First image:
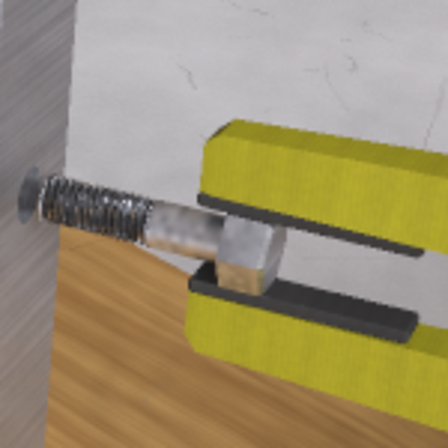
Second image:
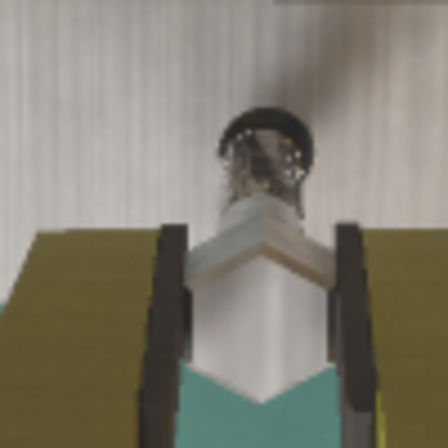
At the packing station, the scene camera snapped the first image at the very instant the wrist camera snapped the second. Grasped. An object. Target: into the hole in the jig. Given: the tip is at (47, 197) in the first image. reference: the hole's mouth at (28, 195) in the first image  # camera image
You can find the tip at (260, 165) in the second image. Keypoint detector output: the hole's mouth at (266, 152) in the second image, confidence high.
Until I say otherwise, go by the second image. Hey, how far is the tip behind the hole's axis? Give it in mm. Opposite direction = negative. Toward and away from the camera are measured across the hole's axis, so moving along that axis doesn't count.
0.1

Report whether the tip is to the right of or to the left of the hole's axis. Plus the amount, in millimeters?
0.4 mm left
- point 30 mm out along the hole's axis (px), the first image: (314, 264)
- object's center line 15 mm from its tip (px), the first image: (188, 231)
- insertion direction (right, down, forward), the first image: [-0.95, -0.24, 0.18]
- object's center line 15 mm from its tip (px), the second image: (260, 259)
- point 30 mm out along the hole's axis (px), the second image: (265, 356)
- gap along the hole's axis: 2.0 mm
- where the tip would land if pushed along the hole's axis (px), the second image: (260, 154)
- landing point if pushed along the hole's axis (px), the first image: (28, 192)
